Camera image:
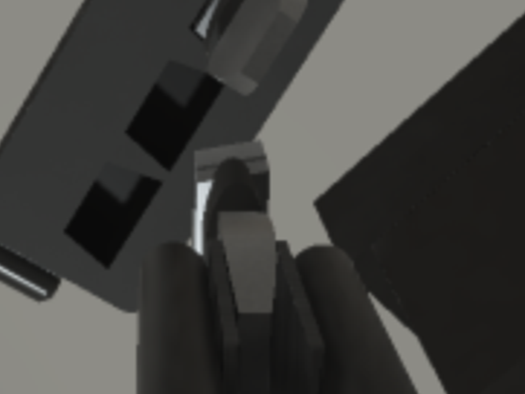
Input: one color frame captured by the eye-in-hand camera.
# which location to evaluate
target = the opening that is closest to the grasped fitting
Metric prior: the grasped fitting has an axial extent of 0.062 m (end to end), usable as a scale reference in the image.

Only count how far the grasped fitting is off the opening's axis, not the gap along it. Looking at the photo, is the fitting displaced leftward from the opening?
No
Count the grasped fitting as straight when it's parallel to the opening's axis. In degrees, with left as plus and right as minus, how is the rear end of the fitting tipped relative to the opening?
+3°
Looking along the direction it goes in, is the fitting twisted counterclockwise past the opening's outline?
Yes.
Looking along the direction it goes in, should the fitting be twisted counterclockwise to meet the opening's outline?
No.
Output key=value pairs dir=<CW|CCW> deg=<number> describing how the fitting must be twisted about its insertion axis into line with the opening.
dir=CW deg=31
